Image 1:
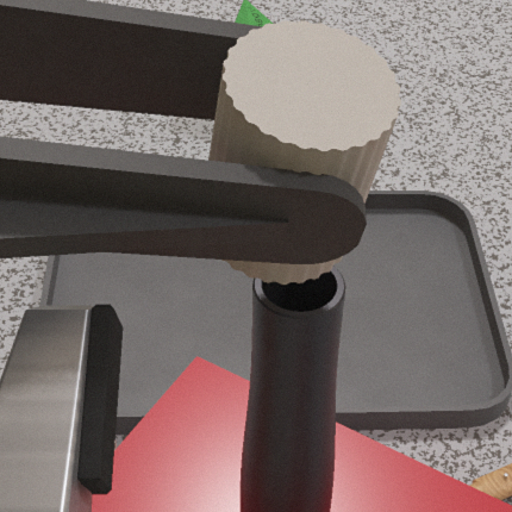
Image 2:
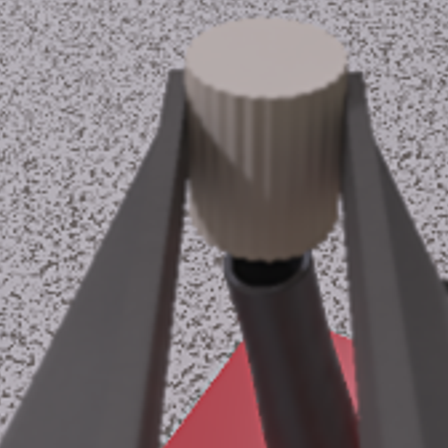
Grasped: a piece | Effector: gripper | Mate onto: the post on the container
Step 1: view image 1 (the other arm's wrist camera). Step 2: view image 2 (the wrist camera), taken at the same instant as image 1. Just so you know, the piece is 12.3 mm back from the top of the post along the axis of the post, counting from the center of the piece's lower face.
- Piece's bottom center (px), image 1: x=276, y=221
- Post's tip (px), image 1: x=299, y=284
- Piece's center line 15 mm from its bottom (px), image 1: x=299, y=133
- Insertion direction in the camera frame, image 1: [-0.04, 0.68, 0.73]
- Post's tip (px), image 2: x=266, y=259
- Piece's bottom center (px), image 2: x=263, y=212
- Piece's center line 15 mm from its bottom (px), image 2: x=265, y=110
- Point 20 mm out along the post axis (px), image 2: x=238, y=150
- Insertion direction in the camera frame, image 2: [0.21, 0.74, 0.64]
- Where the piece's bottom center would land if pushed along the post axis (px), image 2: x=280, y=277
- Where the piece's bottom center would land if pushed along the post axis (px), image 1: x=273, y=293

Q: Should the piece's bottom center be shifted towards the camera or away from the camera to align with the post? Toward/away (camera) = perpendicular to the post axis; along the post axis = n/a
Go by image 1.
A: Away

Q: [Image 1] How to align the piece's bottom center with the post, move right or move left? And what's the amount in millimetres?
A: 3 mm right

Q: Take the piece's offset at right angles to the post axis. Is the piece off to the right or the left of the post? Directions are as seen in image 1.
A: It's off to the left.

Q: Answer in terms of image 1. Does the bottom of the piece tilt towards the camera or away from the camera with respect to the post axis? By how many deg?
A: 10 degrees away

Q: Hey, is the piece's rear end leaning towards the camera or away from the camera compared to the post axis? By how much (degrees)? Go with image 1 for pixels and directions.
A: 10 degrees towards

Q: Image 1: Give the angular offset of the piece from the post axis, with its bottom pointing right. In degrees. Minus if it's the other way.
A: -8

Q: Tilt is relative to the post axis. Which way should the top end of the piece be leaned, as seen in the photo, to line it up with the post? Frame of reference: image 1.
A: Left

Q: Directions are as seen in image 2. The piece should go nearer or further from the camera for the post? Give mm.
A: Further, 4 mm.

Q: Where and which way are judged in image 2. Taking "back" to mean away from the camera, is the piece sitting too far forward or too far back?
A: too far forward

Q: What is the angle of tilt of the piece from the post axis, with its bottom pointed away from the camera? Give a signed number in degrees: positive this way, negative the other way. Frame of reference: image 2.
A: -6

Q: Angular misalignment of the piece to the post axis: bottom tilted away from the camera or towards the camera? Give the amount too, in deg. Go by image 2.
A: 6 degrees towards
